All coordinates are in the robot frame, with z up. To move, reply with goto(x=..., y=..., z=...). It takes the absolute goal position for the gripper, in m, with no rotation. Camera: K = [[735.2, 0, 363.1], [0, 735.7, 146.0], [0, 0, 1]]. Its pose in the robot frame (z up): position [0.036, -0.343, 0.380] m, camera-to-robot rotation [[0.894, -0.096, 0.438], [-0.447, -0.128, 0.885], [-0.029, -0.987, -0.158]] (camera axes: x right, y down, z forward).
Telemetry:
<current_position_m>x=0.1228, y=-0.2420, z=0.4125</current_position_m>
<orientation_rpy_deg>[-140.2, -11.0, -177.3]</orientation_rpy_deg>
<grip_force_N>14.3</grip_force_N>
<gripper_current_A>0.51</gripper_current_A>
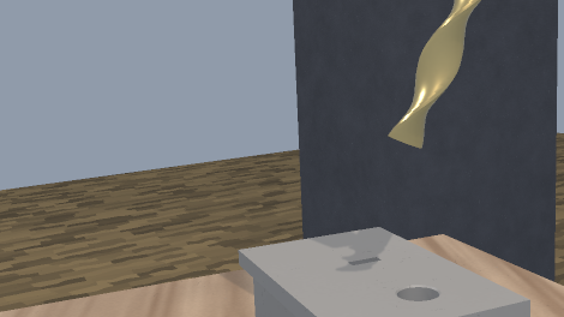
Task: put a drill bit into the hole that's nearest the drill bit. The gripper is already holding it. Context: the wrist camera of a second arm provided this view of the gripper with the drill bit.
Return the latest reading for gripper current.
0.51 A
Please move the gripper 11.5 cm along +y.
goto(x=0.1228, y=-0.1270, z=0.4125)
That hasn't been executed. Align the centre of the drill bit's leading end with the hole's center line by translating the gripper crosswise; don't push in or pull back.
goto(x=0.1230, y=-0.2454, z=0.4125)
